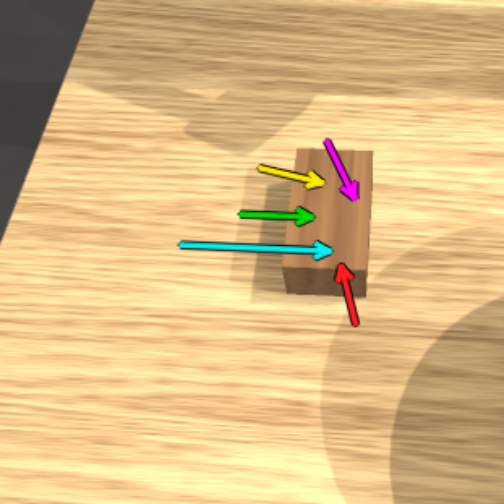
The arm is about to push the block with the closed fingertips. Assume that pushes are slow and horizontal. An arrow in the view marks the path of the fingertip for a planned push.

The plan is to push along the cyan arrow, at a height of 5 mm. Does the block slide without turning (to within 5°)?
No.
